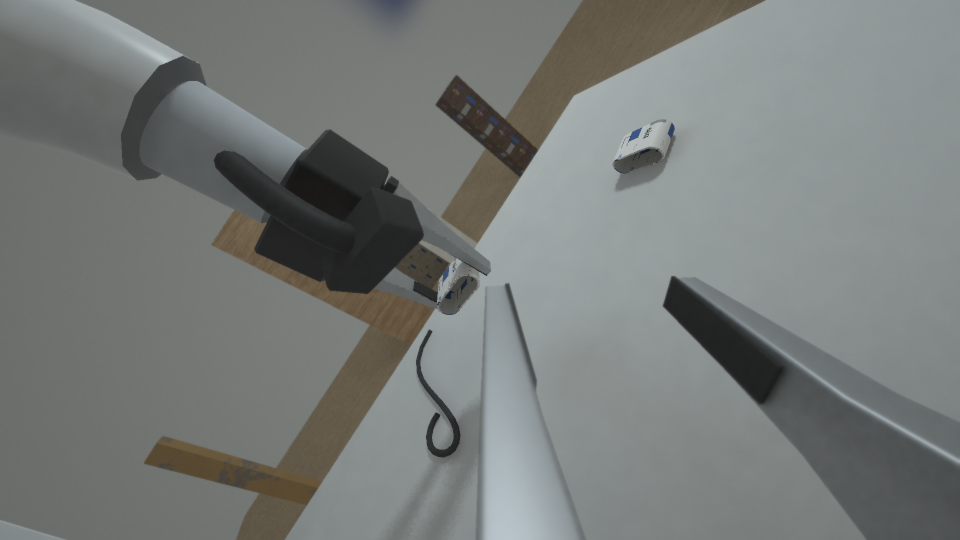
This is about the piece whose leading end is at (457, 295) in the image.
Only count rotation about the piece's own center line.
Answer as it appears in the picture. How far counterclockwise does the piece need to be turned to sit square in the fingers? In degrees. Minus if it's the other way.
-7
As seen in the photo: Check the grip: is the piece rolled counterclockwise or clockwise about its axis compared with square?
Counterclockwise
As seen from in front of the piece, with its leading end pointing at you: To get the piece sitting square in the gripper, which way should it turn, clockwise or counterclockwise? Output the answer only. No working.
Clockwise
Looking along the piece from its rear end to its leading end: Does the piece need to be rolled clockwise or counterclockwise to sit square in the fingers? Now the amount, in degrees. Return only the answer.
7° counterclockwise
